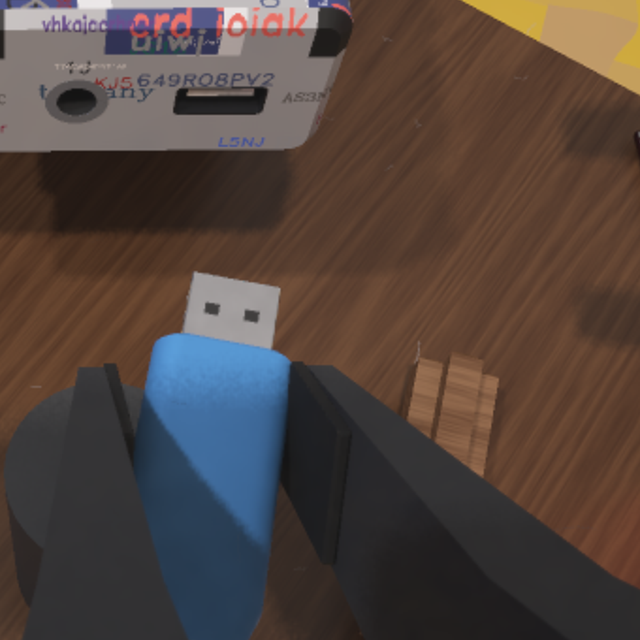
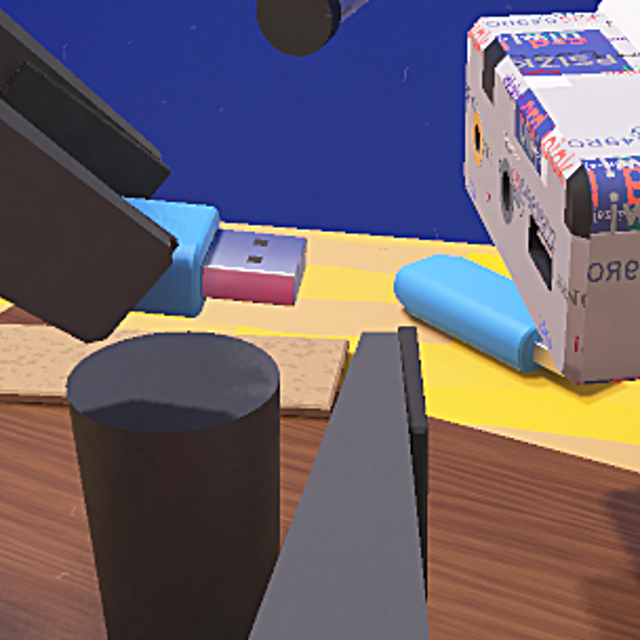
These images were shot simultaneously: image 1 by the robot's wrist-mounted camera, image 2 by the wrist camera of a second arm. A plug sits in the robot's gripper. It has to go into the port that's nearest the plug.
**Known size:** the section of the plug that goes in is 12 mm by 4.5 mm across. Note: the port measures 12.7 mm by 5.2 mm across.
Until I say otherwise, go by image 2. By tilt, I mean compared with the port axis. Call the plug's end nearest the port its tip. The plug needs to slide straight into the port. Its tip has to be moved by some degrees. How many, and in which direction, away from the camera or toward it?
10 degrees, away from the camera.

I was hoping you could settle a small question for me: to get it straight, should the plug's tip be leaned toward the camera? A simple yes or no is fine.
No

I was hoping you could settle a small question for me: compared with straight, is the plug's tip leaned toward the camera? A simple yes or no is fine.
Yes

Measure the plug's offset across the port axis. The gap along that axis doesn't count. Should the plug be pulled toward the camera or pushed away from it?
pulled

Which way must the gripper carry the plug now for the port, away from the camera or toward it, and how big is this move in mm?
Toward the camera, 1 mm.

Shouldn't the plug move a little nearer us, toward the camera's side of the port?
Yes

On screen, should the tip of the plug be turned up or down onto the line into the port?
up
